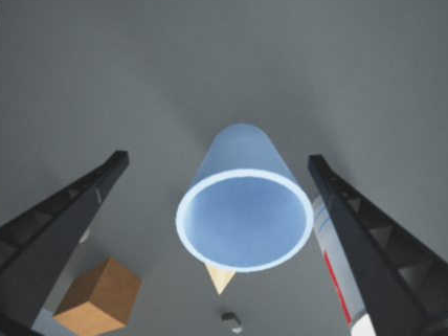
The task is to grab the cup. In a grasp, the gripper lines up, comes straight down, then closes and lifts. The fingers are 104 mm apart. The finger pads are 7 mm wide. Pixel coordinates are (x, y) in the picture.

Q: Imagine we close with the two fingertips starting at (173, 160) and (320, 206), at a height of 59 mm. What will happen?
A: It's held firmly, and lifts cleanly.
